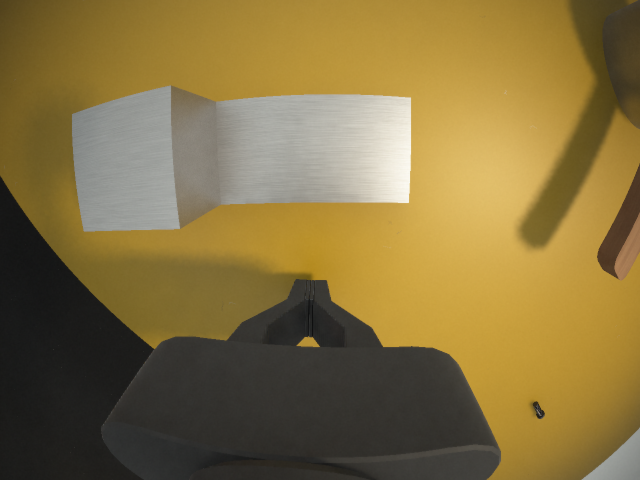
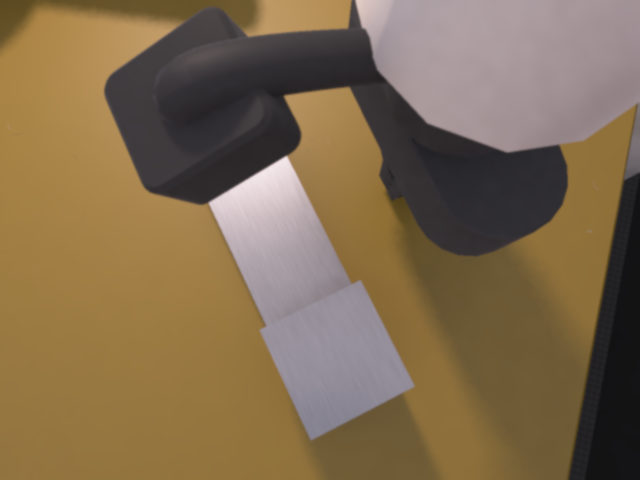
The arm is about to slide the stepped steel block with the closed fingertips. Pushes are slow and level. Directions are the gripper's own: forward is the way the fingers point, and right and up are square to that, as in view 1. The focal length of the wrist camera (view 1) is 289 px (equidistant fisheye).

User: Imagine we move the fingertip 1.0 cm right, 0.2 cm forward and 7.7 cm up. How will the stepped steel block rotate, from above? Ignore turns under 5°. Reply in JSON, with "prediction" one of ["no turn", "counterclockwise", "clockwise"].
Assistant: {"prediction": "counterclockwise"}

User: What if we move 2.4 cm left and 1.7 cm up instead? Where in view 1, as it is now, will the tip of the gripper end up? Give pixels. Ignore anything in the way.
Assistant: (264, 266)

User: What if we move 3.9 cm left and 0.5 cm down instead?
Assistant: (238, 302)
